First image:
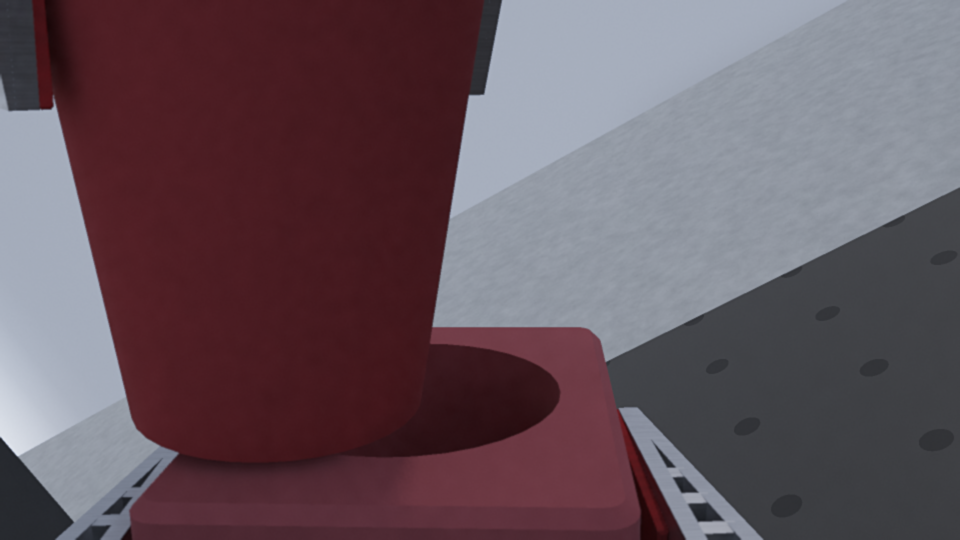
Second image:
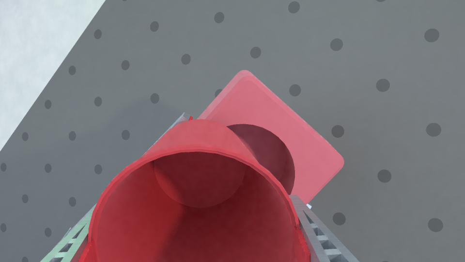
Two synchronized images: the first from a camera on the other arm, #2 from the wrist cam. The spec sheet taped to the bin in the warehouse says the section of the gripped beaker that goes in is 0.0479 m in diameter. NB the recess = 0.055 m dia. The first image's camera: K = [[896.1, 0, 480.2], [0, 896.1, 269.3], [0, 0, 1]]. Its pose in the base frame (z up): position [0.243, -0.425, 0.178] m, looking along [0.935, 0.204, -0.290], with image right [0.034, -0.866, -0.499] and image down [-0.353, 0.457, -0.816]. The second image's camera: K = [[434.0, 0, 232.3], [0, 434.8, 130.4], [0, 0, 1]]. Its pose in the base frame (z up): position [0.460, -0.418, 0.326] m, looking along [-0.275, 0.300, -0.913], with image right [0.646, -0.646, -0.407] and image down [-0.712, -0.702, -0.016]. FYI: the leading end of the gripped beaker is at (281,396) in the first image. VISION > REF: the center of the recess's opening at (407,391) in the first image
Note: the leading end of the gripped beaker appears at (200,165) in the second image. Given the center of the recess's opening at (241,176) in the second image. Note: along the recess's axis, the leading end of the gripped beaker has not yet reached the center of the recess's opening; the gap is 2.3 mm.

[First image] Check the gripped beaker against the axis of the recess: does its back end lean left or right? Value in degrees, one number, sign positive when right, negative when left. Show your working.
Tip at (281,396)
50 mm back along its center line: (271,99)
If it were straight, that would be at (259,99)
The difference has a component of 13.0 px right
At about 6.52 px/mm, that's 13.0 / 6.52 = 2.0 mm
Its back end leans asin(2.0 / 50) = 2° that way, so its tip points left
=> +2

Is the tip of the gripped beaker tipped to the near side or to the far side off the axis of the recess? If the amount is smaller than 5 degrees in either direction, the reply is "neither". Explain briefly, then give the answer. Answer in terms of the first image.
Tip at (281,396)
50 mm back along its center line: (271,99)
If it were straight, that would be at (259,99)
The difference has a component of 1.0 px to the near side
At about 0.5 px/mm, that's 1.0 / 0.5 = 2.0 mm
Its back end leans asin(2.0 / 50) = 2° that way, so its tip points to the far side
=> neither

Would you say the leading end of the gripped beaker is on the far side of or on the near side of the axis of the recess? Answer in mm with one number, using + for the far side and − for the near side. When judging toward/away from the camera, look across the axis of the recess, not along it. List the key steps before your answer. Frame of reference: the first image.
The first image: tip at (281,396), recess at (407,391)
The second image: tip at (200,165), recess at (241,176)
Let g be the gap along the axis, d the offset away from the first image's camera, and s the offset to the right in the first image
s ≈ -21.8 mm
In the first image it looks 0.1 mm out along the axis: 0.93 g + 0.36 d + 0.03 s = 0.1
In the second image it looks -8.9 mm out along the axis: 0.33 g - 0.74 d + 0.58 s = -8.9
Solving: g = 2.4 mm, d = -4.0 mm
=> -4.0
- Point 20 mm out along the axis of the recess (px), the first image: (403,283)
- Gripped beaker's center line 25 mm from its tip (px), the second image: (199,185)
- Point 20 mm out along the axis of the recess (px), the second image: (244,190)
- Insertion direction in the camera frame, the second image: [-0.04, -0.23, 0.97]
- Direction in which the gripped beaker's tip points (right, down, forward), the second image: [-0.05, -0.28, 0.96]
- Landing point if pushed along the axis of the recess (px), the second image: (200,163)
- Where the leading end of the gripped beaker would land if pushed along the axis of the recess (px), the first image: (282,409)

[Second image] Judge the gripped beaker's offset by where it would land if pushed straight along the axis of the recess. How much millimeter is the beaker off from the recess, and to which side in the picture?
21.0 mm to the left

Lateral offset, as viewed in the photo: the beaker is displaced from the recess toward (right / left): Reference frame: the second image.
Left
